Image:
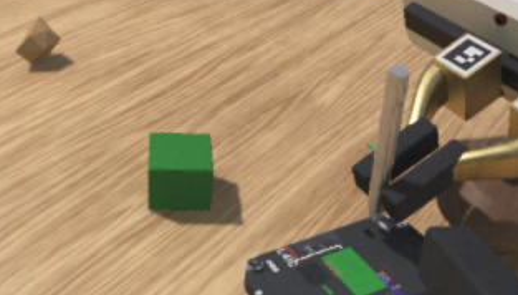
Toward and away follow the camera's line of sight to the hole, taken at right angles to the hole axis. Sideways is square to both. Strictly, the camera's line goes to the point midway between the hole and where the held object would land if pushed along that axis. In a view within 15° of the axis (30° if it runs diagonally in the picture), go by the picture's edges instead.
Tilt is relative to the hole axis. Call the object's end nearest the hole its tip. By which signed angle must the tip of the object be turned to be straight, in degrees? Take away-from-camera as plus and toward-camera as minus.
-8.0°
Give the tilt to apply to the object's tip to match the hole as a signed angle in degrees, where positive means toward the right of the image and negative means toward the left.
-6.1°
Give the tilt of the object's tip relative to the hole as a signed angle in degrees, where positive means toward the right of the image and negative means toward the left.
+6.1°
